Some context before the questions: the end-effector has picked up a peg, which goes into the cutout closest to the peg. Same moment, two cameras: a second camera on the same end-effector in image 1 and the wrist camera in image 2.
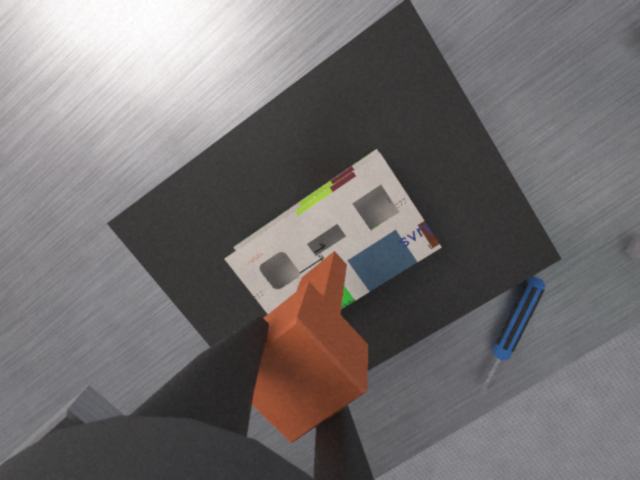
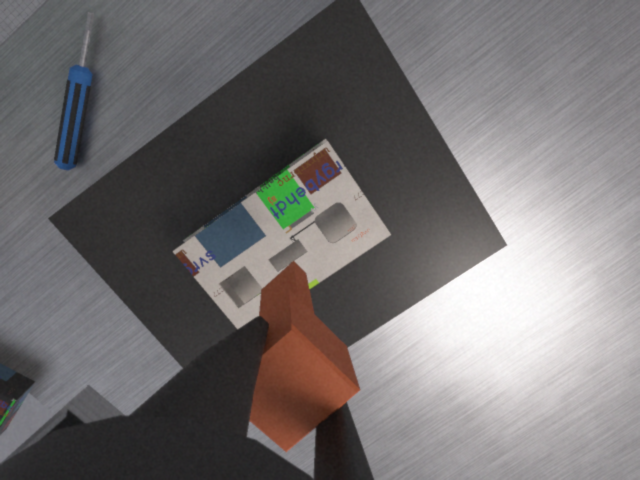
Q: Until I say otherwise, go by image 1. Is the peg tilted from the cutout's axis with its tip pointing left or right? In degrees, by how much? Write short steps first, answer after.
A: Tip at (324, 271)
50 mm back along its center line: (310, 320)
If it were straight, that would be at (319, 319)
The difference has a component of 8.2 px left
At about 2.79 px/mm, that's 8.2 / 2.79 = 2.9 mm
Its rear end leans asin(2.9 / 50) = 3° that way, so its tip points right
=> Right, 3°
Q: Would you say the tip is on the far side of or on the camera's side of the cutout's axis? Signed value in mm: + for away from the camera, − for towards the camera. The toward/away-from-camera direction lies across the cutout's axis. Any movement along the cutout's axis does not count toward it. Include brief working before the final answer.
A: Image 1: tip at (324, 271), cutout at (326, 240)
Image 2: tip at (283, 281), cutout at (287, 255)
Let g be the gap along the axis, d the offset away from image 1's camera, and s the offset to the right in image 1
s ≈ 0.4 mm
In image 1 it looks 14.2 mm out along the axis: 0.28 g + 0.96 d = 14.2
In image 2 it looks 12.1 mm out along the axis: 0.3 g - 0.95 d + 0.04 s = 12.1
Solving: g = 45.3 mm, d = 1.6 mm
=> 1.6
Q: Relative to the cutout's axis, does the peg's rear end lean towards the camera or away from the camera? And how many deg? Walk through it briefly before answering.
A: If it were straight, the peg would be seen about 20° from end-on
It's seen about 21° from end-on
Its rear end leans 21 - 20 = 1° away from the camera, so its tip points towards the camera
=> Away, 1°
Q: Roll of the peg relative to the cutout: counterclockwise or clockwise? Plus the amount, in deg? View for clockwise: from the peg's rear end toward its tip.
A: Counterclockwise, 7°
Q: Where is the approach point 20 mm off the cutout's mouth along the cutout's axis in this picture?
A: (325, 251)
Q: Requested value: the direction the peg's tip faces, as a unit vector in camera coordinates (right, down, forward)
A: [0.10, -0.29, 0.95]
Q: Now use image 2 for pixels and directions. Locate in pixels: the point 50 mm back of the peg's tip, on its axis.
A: (285, 329)
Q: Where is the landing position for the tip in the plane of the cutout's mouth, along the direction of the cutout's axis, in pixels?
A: (287, 252)
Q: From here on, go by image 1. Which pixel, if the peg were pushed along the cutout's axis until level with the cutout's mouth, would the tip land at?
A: (326, 243)
